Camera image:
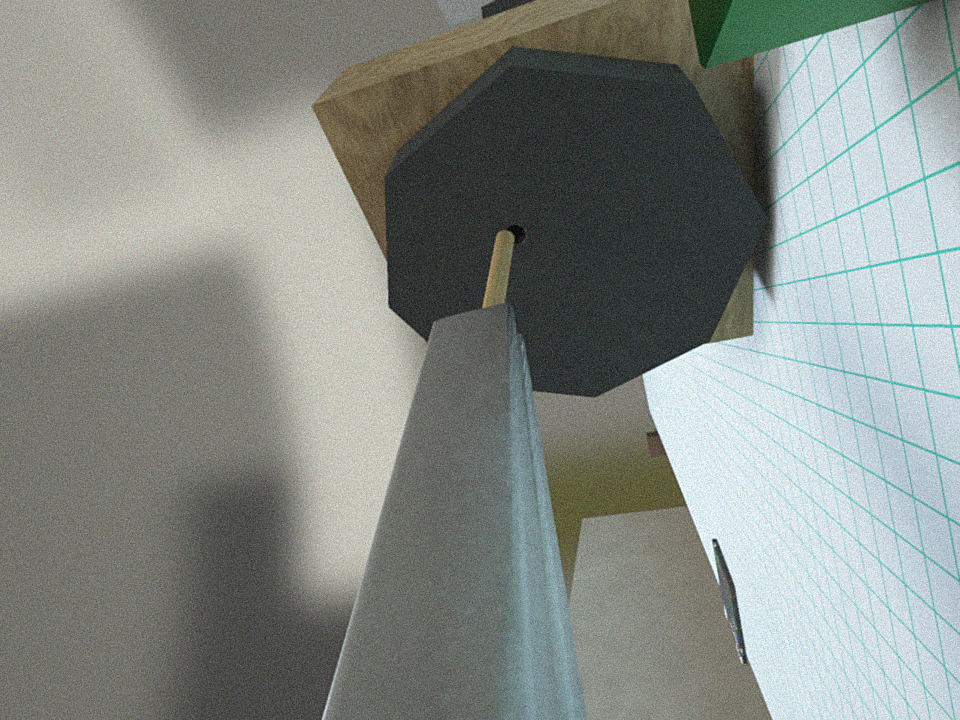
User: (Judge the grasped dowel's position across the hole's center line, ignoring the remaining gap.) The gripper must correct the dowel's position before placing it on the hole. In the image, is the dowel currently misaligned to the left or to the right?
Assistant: To the left
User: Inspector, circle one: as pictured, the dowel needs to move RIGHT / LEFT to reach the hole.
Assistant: Right
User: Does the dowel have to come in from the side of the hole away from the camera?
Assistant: No
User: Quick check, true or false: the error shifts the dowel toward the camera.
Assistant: True
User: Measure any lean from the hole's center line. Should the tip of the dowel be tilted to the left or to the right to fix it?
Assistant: The tip should be tilted to the left.
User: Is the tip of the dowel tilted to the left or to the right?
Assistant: The tip is tilted to the right.
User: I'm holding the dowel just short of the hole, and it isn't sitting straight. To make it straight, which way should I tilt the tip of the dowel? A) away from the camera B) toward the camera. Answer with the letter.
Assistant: A
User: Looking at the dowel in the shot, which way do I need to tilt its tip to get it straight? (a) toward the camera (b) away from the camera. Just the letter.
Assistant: b
